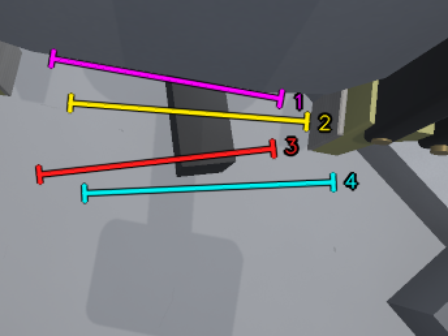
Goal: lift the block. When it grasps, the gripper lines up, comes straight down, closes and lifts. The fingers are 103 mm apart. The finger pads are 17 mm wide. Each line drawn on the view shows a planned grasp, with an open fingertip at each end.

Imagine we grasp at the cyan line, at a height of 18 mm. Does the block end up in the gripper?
No.
